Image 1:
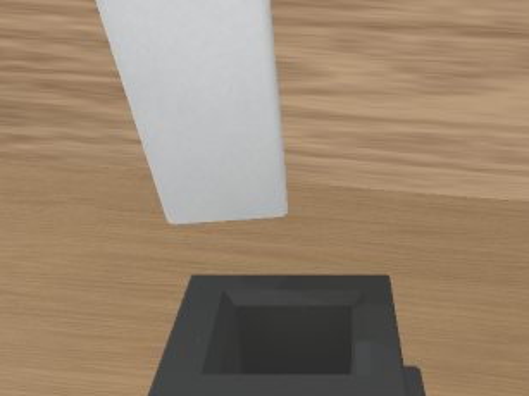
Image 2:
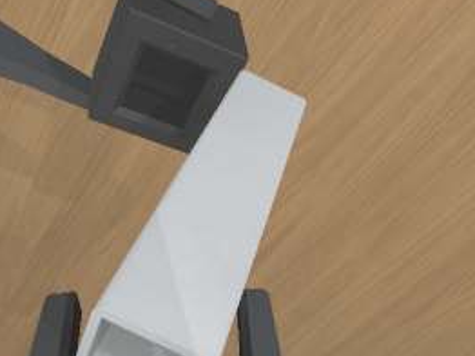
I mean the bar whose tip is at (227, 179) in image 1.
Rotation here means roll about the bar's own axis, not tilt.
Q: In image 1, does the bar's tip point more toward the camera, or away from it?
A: Away

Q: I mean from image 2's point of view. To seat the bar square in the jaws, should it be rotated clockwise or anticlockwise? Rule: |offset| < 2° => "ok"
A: Anticlockwise

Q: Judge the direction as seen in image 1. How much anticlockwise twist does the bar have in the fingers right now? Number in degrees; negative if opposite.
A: -22
